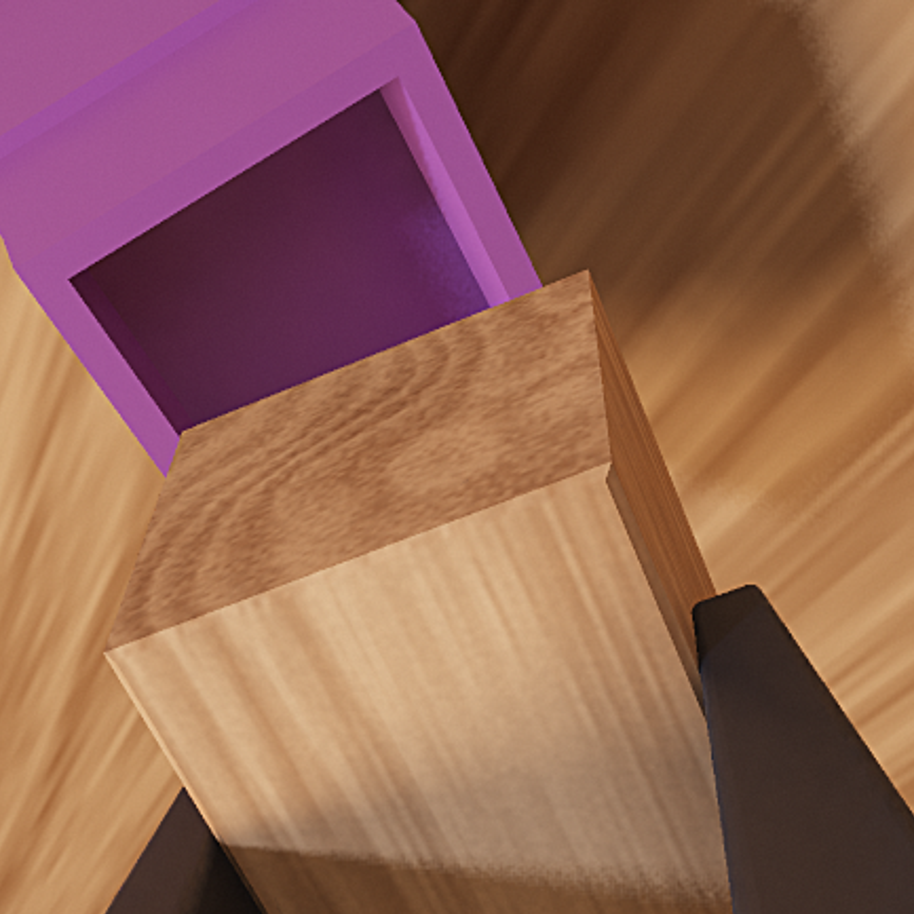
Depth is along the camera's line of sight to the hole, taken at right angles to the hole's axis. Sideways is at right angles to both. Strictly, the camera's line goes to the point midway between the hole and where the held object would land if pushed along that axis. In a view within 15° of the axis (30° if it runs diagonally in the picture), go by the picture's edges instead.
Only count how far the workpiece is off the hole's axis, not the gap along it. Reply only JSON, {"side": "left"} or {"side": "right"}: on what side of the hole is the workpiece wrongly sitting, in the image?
{"side": "right"}
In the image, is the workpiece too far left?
No
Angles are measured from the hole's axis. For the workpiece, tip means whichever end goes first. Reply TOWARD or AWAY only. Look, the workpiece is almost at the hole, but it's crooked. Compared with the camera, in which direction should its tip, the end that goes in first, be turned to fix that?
TOWARD
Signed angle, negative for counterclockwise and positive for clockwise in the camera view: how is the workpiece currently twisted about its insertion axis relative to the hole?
3°
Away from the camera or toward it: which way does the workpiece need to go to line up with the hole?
toward
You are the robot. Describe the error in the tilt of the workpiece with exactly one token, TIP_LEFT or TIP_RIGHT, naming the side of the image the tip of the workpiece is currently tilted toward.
TIP_RIGHT
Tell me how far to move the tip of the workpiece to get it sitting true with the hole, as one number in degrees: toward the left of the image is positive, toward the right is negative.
15°
